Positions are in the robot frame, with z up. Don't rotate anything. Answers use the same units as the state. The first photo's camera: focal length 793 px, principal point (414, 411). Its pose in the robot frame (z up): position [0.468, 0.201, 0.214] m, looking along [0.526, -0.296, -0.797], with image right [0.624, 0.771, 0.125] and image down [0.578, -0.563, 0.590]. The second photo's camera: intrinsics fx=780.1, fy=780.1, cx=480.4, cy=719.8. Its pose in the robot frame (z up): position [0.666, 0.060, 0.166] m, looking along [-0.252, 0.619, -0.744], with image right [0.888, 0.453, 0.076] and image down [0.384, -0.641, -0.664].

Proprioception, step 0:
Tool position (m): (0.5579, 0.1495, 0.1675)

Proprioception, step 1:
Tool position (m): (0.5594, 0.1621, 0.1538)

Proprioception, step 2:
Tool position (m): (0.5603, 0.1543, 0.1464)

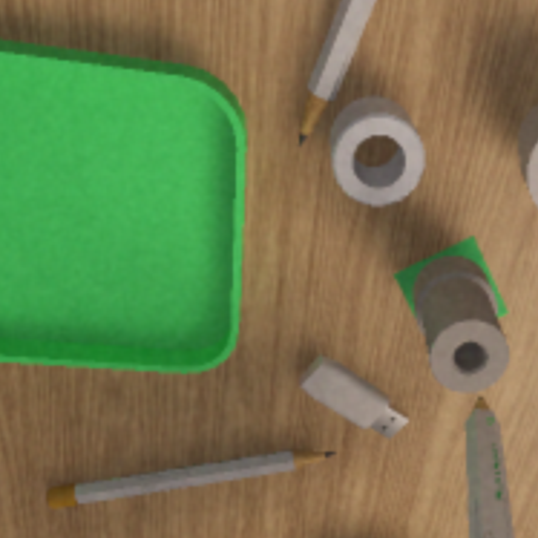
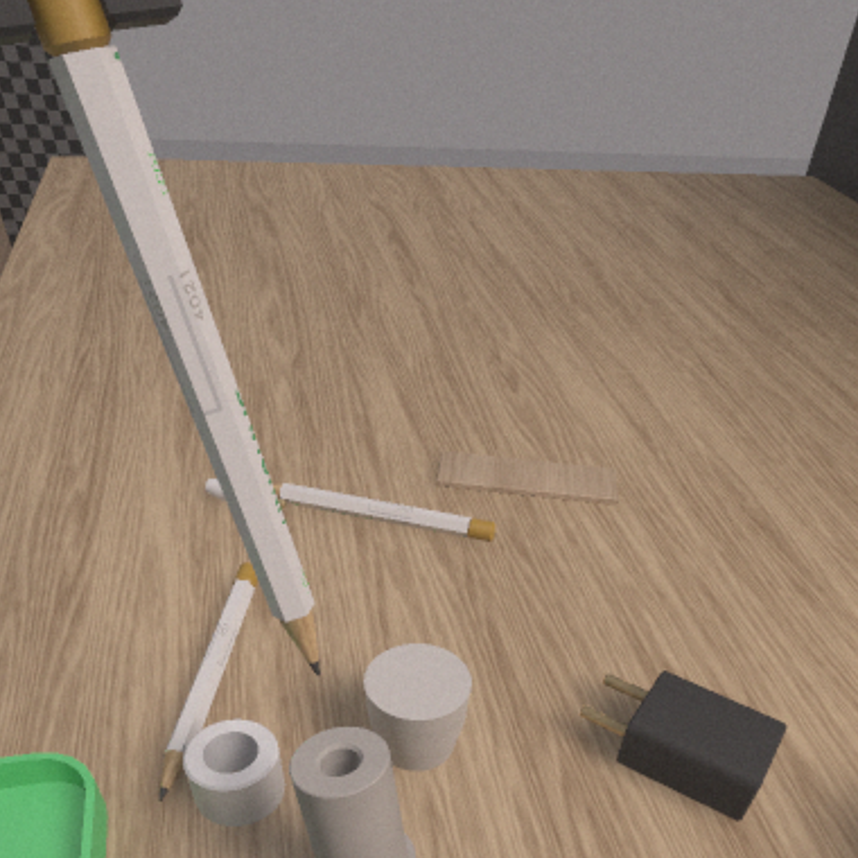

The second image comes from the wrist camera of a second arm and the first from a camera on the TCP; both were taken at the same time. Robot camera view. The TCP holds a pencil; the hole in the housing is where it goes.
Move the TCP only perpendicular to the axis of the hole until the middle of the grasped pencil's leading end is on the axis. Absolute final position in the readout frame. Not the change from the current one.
(0.5603, 0.1543, 0.1464)
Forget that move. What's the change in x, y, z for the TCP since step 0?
(0.0024, 0.0048, -0.0211)
